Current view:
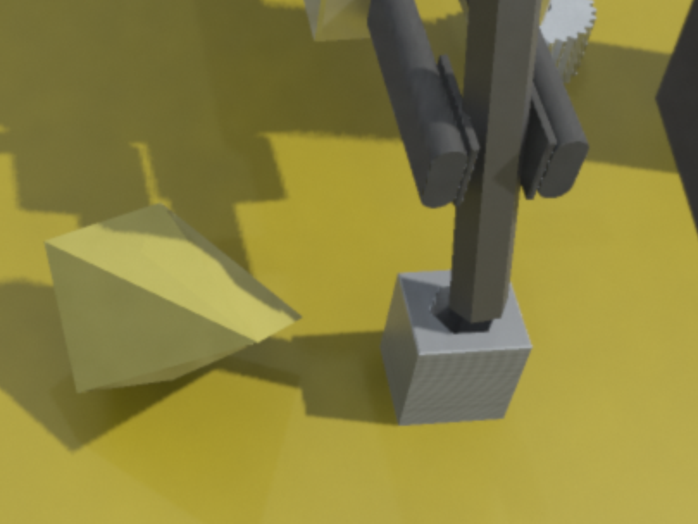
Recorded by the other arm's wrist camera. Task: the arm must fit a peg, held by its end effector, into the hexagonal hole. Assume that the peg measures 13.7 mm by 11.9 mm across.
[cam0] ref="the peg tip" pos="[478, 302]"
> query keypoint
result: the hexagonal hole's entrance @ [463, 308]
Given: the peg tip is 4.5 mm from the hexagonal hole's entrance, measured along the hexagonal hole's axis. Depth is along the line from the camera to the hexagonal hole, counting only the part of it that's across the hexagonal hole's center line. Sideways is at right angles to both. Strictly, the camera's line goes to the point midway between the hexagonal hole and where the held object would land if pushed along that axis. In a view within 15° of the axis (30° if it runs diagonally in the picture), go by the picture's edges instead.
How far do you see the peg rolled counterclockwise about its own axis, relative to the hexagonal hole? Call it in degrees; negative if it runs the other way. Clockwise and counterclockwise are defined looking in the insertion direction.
2.0
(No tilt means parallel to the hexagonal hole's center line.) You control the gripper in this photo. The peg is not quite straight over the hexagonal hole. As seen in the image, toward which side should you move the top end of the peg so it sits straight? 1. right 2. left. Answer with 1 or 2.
1
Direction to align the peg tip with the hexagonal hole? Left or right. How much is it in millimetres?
left, 3 mm
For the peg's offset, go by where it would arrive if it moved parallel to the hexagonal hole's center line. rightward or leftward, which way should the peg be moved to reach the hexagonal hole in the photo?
leftward
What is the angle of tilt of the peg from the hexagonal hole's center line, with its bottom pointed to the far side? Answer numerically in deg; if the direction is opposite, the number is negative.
-4.6
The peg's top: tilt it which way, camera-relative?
Toward the camera.
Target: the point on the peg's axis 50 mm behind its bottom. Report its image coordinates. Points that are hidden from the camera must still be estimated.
[494, 122]
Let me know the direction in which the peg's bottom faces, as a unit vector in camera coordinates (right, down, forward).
[0.10, 0.72, 0.69]
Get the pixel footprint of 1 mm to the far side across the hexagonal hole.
3.3
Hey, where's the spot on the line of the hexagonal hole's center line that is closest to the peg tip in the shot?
[467, 296]
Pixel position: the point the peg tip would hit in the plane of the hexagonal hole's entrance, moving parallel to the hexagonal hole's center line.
[474, 314]
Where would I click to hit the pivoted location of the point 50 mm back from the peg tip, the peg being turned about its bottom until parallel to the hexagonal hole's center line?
[530, 143]
